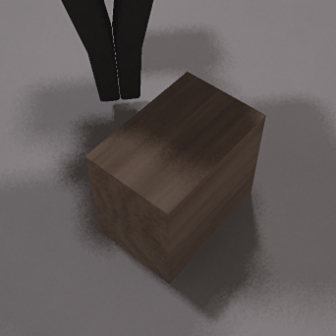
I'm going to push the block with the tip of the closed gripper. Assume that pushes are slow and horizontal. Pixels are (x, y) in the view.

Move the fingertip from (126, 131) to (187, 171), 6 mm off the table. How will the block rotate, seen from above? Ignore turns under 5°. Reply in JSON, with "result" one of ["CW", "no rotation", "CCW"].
{"result": "CW"}

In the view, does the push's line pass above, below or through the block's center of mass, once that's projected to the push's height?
Above it

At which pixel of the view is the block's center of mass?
(178, 177)
